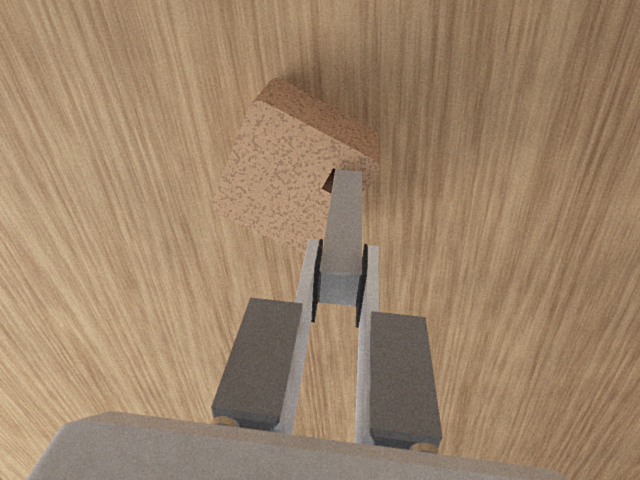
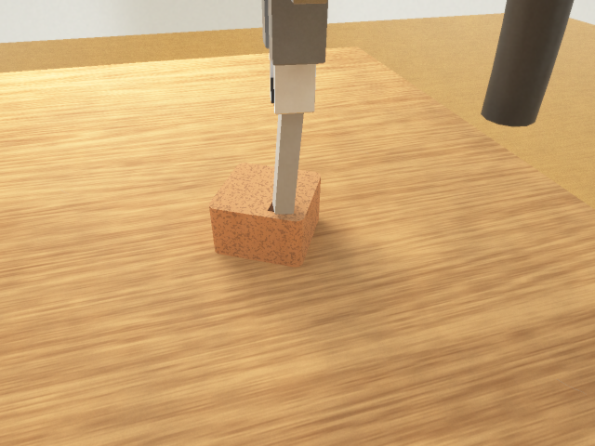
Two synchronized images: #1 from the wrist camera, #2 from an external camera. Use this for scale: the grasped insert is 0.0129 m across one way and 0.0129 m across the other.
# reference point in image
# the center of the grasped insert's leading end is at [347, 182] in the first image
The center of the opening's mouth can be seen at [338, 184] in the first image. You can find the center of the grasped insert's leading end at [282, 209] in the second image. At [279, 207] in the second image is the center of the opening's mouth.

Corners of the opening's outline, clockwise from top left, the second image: [272, 200], [290, 203], [285, 213], [267, 210]
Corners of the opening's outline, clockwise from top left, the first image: [333, 167], [357, 180], [344, 200], [321, 188]
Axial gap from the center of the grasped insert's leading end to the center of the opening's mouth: 0.07 cm
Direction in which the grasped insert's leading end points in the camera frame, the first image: [0.09, -0.52, 0.85]
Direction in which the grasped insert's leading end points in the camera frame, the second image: [-0.09, 0.80, 0.59]
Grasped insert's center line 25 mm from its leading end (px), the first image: [345, 204]
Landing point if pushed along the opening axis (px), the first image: [347, 181]
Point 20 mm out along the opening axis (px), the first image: [335, 204]
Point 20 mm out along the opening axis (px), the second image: [278, 182]

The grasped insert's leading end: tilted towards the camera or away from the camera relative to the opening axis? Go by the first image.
Away

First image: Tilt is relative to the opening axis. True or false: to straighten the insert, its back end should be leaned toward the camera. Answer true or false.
false

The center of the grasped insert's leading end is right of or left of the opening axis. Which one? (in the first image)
Right

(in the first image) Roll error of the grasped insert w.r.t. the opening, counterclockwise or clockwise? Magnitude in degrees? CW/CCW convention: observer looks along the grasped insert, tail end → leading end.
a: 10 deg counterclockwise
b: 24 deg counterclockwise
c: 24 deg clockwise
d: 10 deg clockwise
b

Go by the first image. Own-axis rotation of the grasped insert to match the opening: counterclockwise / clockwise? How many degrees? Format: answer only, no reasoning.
24 deg clockwise
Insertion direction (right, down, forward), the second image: [-0.01, 0.80, 0.60]
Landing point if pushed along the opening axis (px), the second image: [282, 210]

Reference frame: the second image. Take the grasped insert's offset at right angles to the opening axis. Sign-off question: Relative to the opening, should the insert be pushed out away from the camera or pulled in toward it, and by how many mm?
Out away from the camera, 3.8 mm
